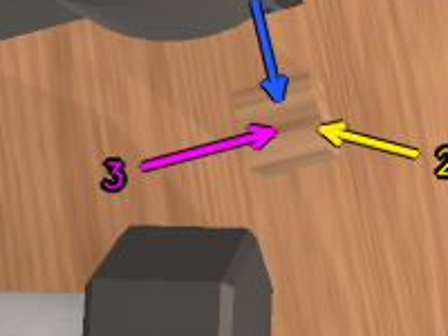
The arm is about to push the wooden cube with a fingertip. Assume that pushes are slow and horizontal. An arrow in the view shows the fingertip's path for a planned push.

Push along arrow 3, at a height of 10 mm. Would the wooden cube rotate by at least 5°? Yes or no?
No
